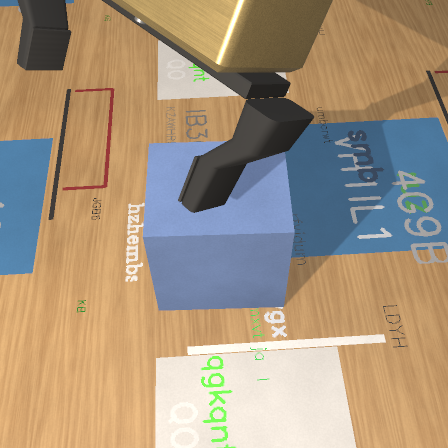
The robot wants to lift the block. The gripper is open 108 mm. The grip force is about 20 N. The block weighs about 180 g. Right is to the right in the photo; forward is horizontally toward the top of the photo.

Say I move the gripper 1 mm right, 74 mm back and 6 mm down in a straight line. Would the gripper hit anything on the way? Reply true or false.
false
